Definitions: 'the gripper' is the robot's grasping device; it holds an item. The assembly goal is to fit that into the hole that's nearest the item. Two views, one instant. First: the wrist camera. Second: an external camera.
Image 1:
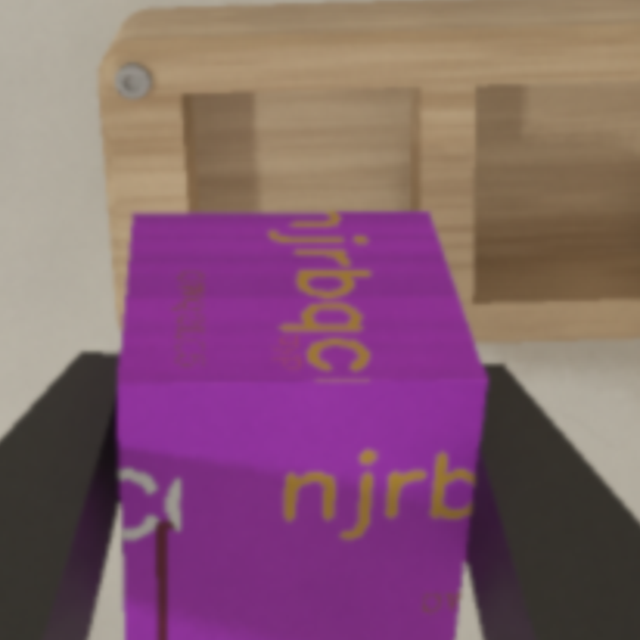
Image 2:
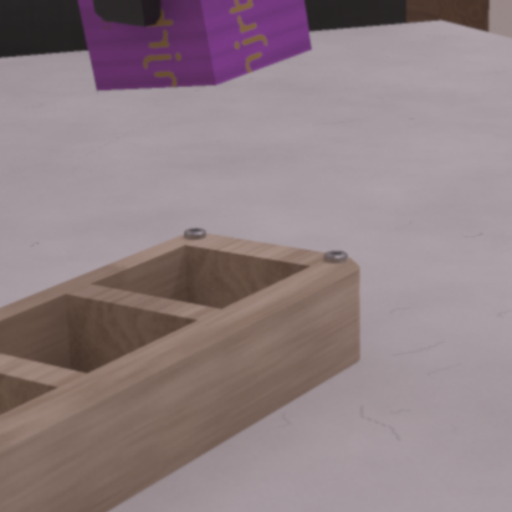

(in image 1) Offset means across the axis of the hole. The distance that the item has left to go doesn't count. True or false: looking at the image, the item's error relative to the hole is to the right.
False
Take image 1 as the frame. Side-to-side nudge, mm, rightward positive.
3.4 mm
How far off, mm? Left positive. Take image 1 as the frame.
3.4 mm
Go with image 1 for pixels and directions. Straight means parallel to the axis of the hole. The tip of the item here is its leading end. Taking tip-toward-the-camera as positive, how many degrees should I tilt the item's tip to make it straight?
-8 degrees
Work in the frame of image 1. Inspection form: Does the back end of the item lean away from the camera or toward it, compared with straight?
The back end leans 8° away from the camera.
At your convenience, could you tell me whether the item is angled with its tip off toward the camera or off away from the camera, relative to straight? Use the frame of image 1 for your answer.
Toward
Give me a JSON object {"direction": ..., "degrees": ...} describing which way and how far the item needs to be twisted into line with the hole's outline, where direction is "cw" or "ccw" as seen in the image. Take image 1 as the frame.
{"direction": "ccw", "degrees": 4}
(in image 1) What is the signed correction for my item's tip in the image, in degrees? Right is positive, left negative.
4°
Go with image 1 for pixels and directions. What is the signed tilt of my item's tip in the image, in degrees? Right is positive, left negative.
-4°
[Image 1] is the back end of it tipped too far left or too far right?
right
